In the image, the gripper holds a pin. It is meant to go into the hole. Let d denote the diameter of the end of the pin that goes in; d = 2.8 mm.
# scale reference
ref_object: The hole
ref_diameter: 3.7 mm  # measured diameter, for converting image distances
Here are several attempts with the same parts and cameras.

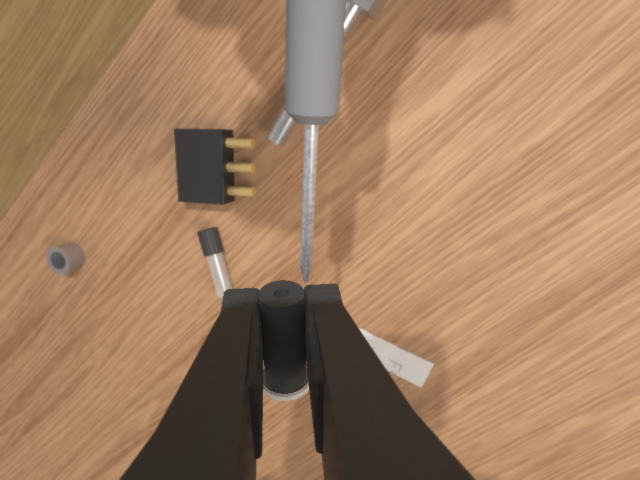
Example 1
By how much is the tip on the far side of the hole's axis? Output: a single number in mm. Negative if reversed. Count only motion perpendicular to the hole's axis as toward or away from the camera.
-2.4
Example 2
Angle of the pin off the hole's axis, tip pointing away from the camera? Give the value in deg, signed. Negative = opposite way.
-3
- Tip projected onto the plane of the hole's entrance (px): (305, 297)

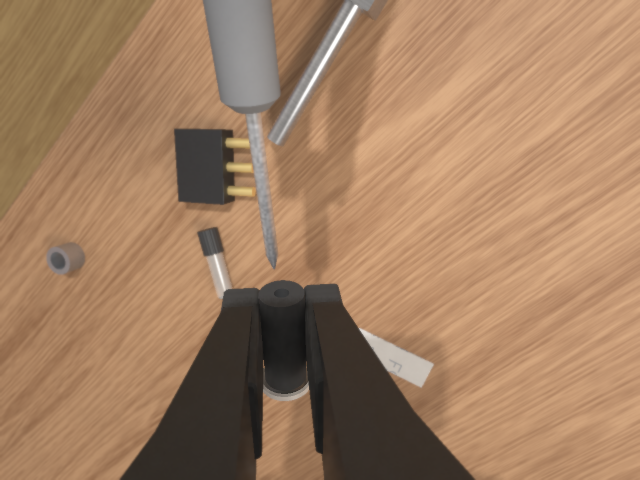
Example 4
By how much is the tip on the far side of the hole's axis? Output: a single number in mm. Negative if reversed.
-2.9
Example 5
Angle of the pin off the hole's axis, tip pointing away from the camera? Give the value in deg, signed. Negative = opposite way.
6
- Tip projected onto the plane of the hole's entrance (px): (276, 300)

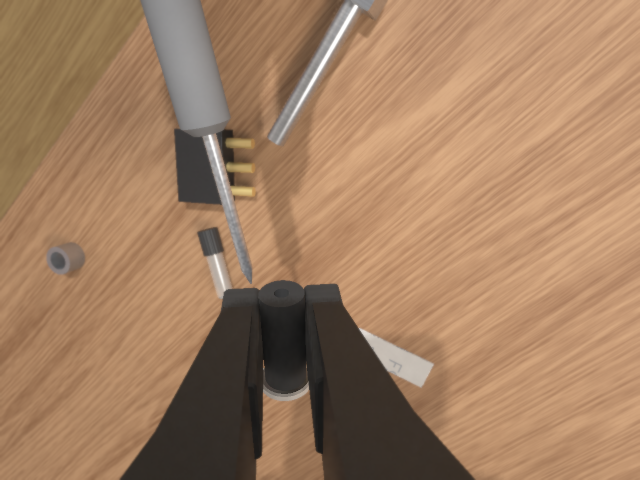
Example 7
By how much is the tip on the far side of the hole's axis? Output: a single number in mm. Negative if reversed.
2.7
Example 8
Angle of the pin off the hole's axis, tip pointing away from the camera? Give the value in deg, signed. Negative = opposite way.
-5
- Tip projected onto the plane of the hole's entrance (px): (251, 288)

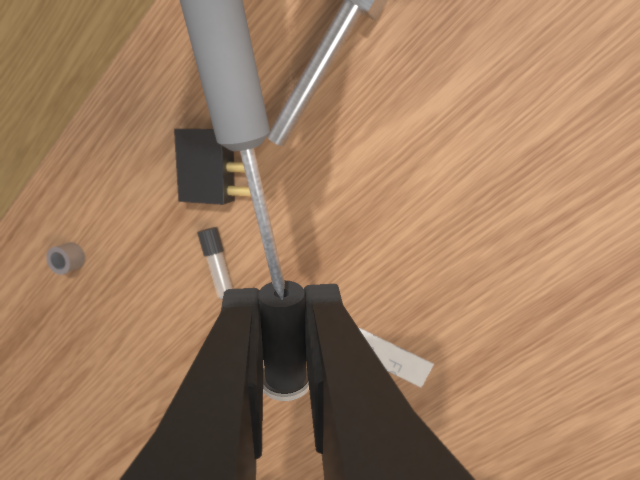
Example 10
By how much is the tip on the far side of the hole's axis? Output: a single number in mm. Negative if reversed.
-2.8
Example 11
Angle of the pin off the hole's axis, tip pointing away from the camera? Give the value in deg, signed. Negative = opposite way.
-3
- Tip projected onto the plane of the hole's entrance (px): (282, 300)

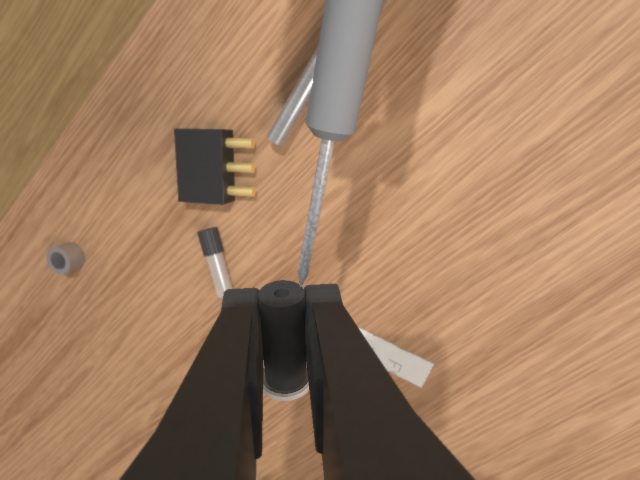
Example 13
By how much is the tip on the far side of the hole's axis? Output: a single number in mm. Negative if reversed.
2.1
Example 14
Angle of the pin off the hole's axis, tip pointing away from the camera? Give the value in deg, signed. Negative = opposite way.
-4
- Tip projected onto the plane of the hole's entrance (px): (300, 287)

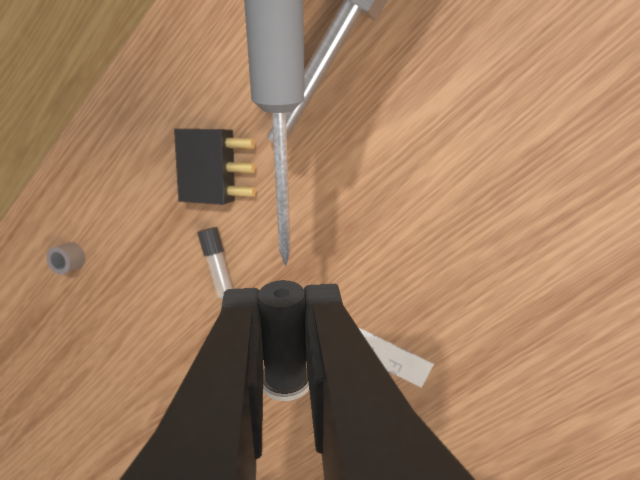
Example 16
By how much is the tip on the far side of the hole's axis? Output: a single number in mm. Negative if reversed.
2.9
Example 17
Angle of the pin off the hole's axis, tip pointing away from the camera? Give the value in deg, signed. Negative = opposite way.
0
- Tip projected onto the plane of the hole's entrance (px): (286, 285)

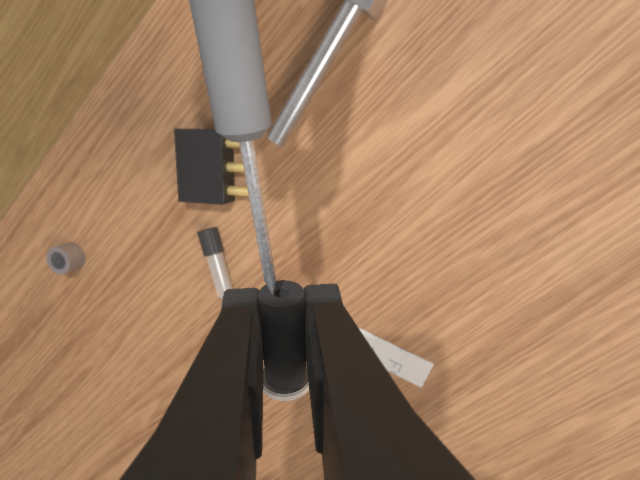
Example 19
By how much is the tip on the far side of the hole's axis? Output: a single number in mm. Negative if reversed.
-3.6
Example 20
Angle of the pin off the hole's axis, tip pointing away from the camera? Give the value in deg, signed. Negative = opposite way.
0
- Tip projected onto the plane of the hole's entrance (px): (273, 302)

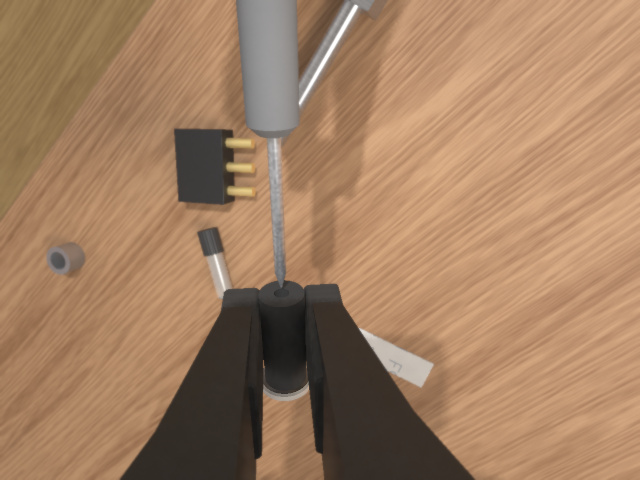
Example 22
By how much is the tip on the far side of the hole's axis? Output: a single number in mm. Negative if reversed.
0.0
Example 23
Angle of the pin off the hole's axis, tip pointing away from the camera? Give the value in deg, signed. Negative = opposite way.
0
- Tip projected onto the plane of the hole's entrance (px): (281, 293)
